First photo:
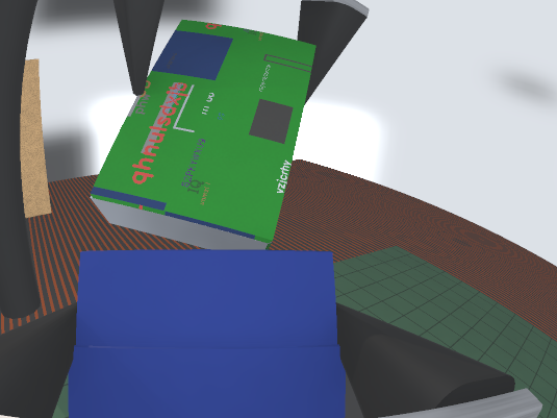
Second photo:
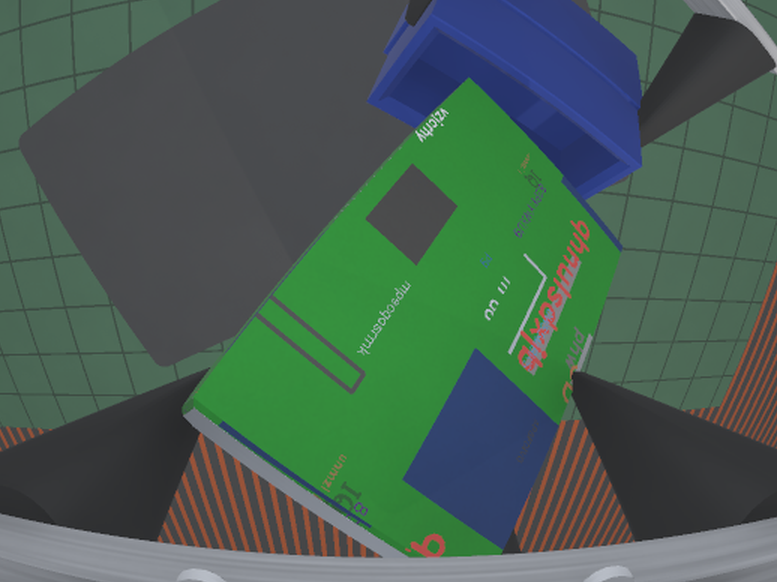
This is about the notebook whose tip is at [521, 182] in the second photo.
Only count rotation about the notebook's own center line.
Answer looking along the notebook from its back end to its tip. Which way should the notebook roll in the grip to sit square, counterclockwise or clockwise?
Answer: counterclockwise

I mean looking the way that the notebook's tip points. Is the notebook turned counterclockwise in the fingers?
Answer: no

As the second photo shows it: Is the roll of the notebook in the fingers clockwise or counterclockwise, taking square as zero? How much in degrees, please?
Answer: 32° clockwise
